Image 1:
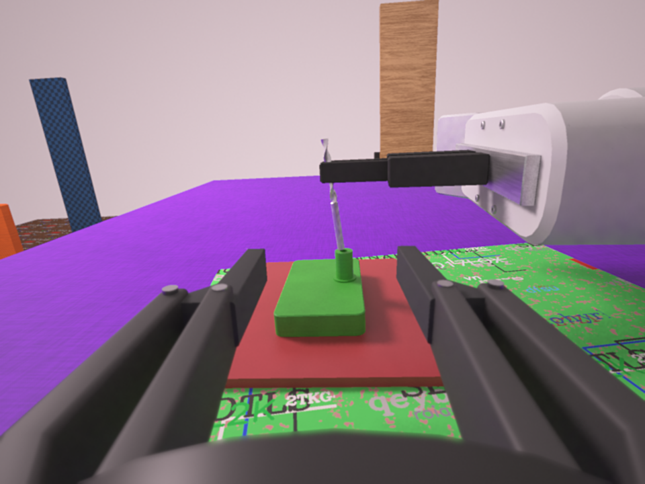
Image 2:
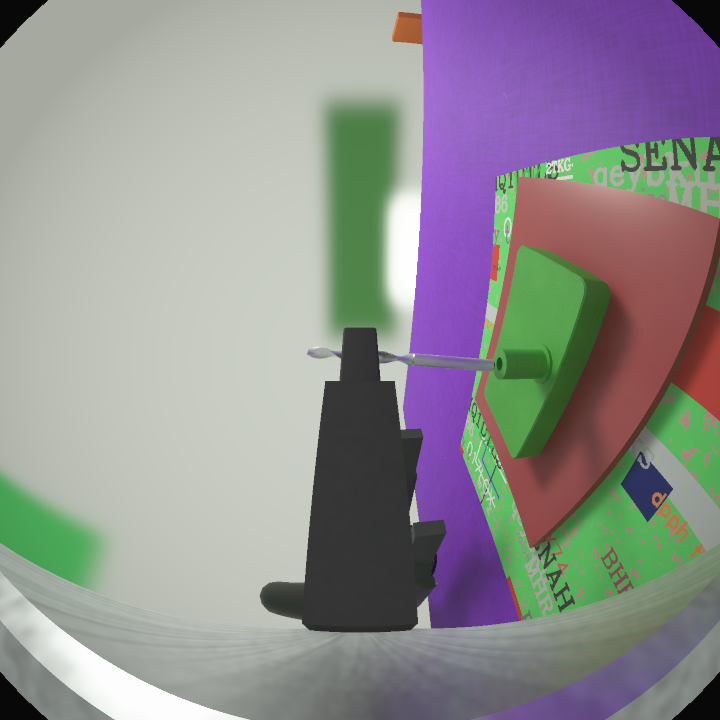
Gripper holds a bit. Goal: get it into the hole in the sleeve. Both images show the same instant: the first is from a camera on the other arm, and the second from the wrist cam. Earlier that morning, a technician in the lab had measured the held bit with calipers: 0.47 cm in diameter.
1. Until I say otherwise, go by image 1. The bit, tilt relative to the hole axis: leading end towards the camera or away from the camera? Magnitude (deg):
1° towards
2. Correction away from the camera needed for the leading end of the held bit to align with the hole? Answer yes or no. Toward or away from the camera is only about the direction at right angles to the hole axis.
Yes
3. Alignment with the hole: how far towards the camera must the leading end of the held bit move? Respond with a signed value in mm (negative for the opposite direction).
-1.8
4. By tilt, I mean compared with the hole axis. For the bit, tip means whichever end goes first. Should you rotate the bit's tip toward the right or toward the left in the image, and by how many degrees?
Toward the left, 6°
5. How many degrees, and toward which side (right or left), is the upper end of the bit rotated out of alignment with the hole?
6° to the left
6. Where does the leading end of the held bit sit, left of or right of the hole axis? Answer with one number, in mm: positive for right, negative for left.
-1.6
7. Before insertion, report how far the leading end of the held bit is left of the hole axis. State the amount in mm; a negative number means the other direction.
1.6
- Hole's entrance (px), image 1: x=343, y=250
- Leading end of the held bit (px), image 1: x=341, y=249
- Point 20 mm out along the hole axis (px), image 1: x=342, y=221
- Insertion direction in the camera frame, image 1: [0.05, 0.95, 0.30]
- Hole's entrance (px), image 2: x=499, y=364
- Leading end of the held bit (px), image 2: x=493, y=365
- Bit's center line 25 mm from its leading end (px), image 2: x=430, y=360
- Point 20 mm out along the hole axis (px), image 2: x=450, y=364
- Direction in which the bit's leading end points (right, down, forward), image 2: [0.99, 0.08, -0.08]
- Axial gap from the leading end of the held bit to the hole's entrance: 1.6 mm
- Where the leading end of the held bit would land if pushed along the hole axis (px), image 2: x=496, y=365
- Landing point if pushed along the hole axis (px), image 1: x=341, y=251
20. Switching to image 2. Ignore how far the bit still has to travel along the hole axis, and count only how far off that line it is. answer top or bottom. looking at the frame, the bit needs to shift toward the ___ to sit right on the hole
top
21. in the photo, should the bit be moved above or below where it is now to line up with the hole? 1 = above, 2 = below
1
